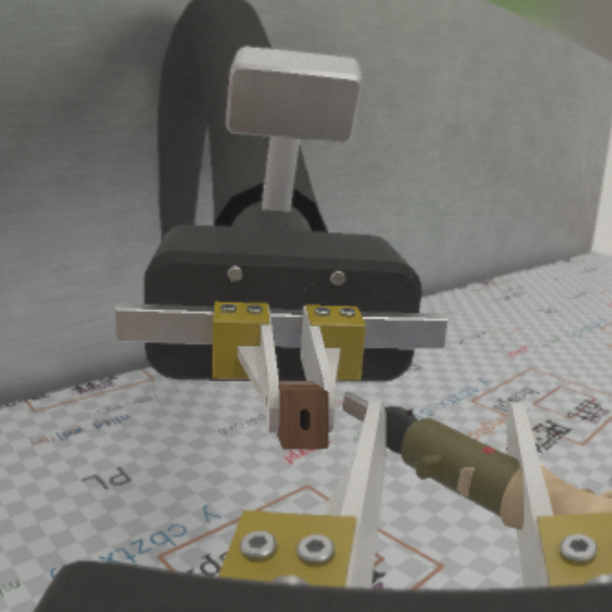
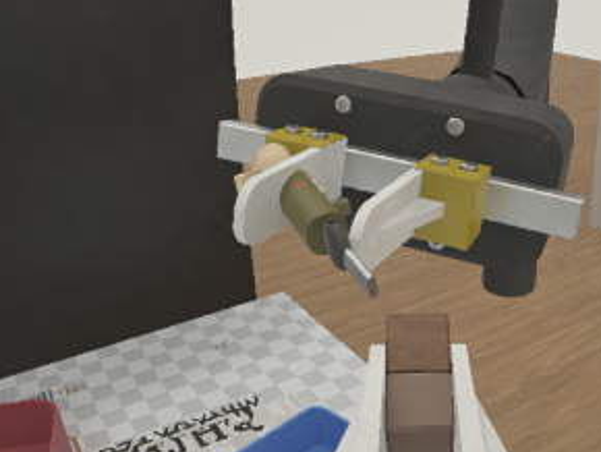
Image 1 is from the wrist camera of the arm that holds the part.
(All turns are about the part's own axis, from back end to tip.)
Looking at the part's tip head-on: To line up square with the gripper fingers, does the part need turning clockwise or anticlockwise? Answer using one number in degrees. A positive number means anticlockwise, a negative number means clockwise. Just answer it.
-13

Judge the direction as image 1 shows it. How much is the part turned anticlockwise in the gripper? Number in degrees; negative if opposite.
-13
